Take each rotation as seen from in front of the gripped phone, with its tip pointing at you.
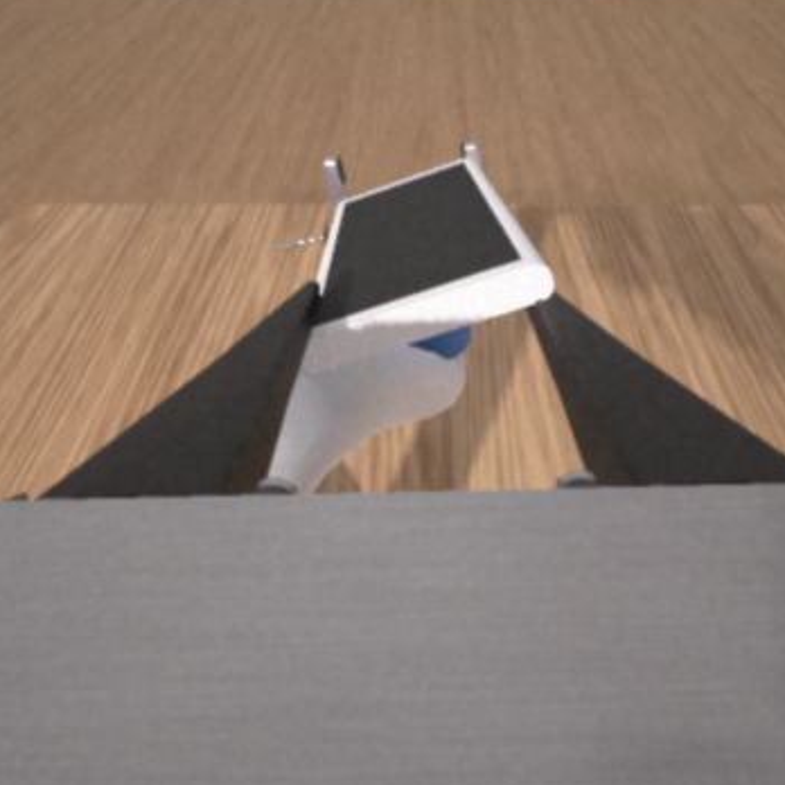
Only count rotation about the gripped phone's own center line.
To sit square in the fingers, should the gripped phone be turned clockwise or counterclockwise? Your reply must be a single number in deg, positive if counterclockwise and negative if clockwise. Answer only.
17
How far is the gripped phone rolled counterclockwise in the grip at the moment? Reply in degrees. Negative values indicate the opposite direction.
-17
